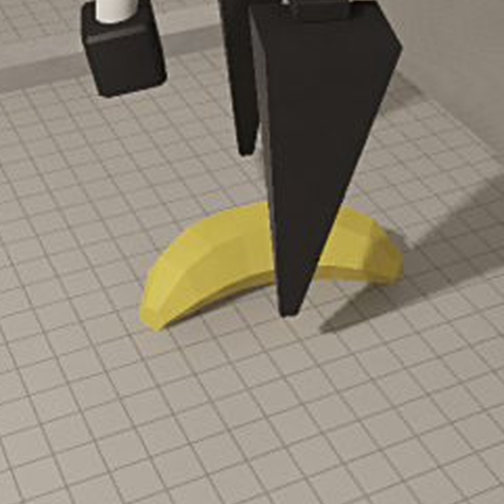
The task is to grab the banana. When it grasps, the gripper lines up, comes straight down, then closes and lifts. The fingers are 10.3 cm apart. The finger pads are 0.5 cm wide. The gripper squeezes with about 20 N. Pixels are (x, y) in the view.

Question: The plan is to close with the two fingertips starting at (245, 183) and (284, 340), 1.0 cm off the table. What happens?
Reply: It's held firmly, and lifts cleanly.
